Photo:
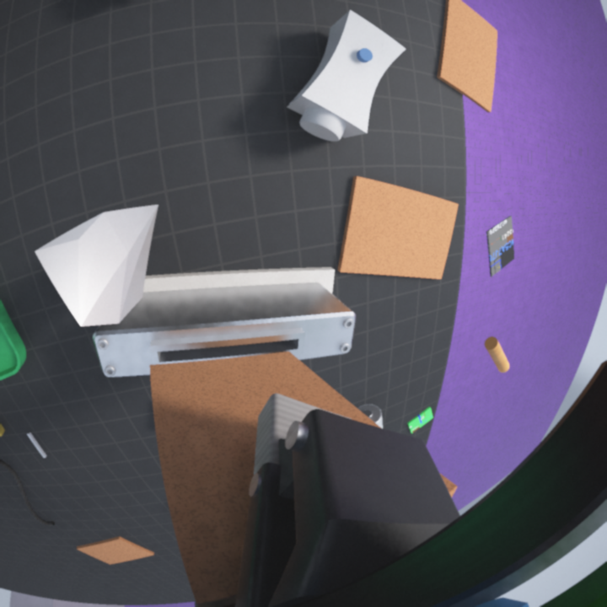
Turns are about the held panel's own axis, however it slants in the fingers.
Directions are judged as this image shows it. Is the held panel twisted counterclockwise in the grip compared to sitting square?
Yes
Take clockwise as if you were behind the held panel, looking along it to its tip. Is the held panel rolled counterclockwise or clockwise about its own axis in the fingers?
Counterclockwise
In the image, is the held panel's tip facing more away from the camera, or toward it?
Away
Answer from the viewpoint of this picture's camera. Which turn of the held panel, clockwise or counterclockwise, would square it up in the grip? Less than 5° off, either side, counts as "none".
Clockwise
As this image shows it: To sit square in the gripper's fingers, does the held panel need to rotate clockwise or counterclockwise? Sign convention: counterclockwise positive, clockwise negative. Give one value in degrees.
-18
